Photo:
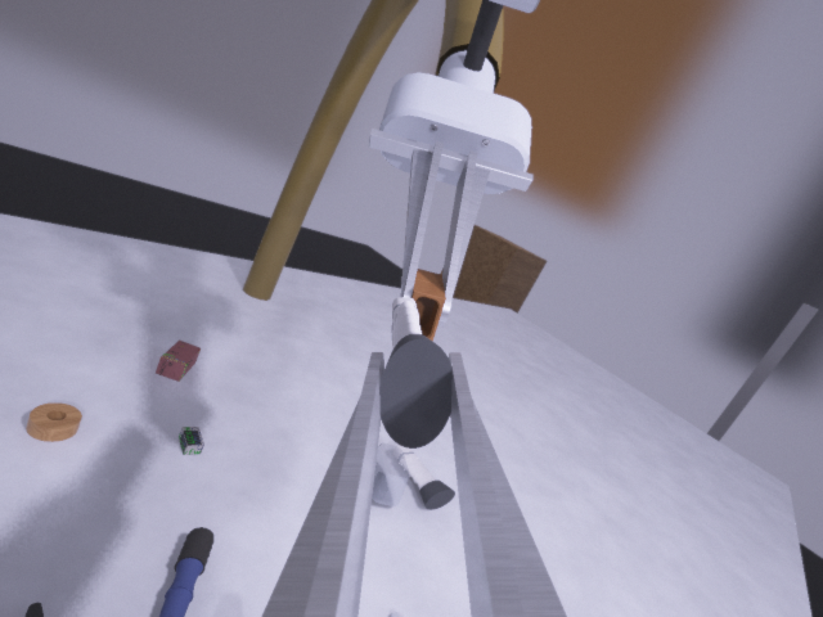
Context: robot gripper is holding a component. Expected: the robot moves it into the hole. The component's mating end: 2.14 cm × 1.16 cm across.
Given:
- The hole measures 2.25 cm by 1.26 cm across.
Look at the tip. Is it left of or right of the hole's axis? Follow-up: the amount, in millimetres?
Left, 10.4 mm

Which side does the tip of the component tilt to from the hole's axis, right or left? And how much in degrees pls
Left, 5.3 deg

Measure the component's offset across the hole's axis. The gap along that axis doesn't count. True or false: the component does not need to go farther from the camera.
False

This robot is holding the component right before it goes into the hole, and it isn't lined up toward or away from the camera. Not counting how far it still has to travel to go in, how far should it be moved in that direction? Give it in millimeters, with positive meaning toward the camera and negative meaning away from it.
-4.2 mm

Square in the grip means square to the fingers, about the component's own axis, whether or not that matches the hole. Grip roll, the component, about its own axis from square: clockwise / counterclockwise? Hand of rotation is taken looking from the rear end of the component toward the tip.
Clockwise

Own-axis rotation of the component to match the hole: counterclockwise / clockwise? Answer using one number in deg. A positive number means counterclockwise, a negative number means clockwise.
-10.8

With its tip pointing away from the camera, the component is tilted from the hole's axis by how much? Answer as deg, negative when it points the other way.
0.9

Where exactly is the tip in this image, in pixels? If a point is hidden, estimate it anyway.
(402, 315)

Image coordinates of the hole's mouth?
(423, 318)

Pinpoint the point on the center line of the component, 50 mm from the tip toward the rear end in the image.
(410, 359)

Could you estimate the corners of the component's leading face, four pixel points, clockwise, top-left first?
(394, 297), (413, 298), (411, 332), (392, 331)

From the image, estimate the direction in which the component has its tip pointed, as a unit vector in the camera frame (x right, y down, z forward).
[-0.10, -0.35, 0.93]

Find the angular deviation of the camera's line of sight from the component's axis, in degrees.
21.5 deg

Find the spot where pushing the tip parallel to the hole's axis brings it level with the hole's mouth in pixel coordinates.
(403, 310)

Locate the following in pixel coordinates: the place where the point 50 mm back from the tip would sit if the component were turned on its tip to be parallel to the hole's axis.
(399, 361)
